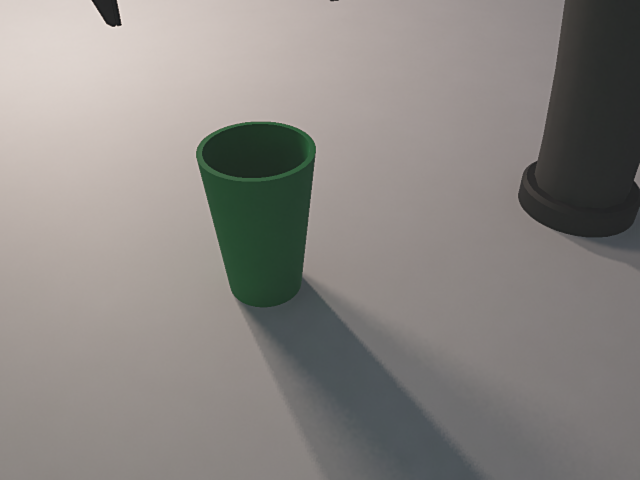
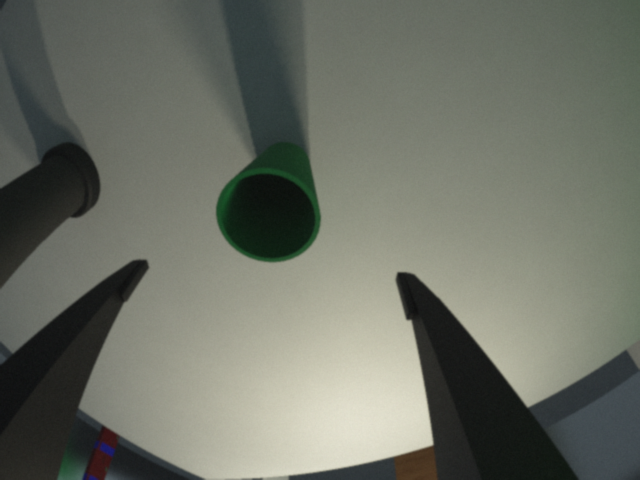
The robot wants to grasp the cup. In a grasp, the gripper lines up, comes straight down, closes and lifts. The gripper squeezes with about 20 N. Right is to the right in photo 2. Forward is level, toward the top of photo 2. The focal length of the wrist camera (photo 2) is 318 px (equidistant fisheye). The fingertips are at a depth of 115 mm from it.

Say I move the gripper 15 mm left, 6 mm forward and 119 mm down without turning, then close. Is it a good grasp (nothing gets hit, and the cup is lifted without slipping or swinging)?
No

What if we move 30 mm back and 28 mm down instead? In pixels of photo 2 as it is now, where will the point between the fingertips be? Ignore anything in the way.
(279, 285)

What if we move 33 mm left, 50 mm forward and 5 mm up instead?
(145, 146)
